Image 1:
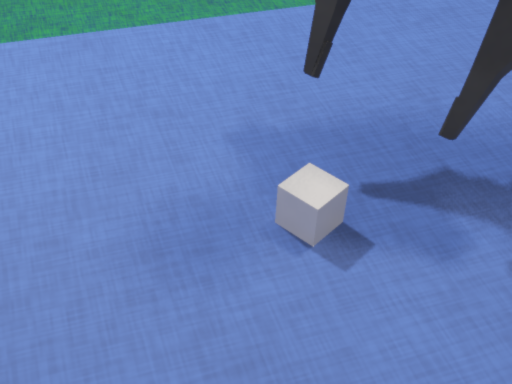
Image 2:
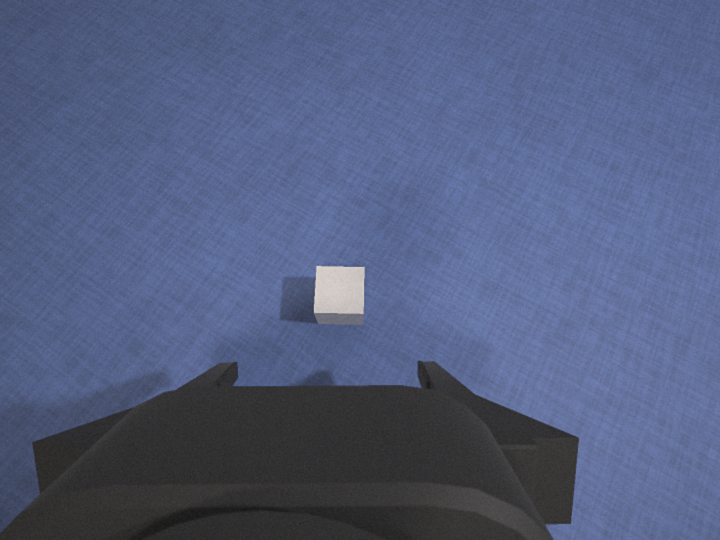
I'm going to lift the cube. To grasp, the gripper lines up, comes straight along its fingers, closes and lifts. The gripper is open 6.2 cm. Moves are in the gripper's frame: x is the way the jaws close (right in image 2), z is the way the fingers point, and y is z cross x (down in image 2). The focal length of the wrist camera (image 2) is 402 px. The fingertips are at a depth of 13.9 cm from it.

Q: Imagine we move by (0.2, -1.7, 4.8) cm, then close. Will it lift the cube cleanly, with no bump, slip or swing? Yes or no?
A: Yes
